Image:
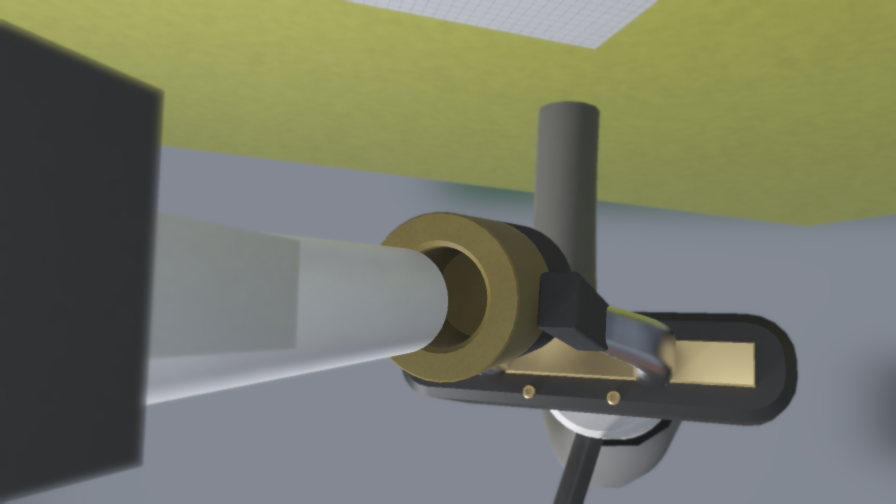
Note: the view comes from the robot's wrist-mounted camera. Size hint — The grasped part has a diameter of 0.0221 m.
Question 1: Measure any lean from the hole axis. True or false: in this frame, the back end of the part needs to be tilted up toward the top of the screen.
False

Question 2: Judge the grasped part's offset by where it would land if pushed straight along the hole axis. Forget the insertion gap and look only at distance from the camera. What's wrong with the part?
Too far from the camera.

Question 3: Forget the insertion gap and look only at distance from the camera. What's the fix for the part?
Move it toward the camera.
